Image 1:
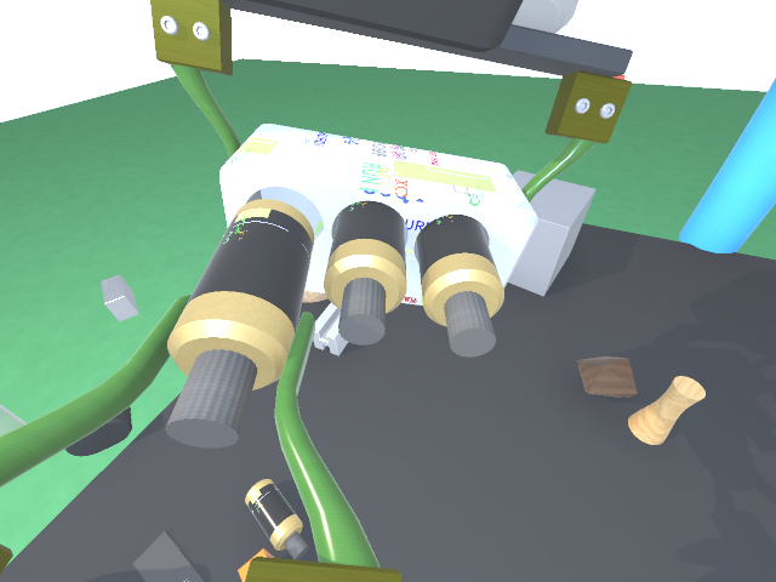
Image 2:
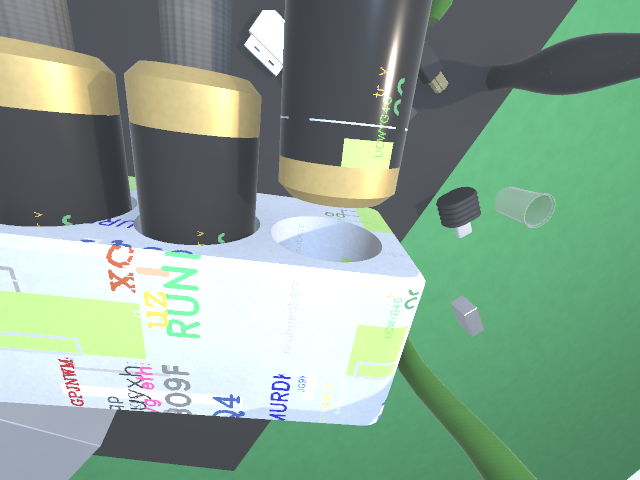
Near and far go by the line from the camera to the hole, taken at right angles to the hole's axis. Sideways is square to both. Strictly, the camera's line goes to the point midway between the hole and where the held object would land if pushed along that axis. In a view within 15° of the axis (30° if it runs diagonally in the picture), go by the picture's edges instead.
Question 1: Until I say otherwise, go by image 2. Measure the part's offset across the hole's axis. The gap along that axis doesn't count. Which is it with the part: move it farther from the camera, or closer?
Move it farther from the camera, 4 mm.
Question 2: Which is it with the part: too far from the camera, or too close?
Too close to the camera, 4 mm.
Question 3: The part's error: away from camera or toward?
Toward the camera.
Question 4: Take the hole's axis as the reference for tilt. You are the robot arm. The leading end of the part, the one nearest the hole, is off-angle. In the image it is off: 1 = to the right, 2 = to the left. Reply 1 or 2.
1
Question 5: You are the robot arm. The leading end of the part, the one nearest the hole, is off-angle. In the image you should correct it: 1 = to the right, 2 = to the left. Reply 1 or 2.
2
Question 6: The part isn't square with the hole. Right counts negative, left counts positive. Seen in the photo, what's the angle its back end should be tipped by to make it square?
-3°
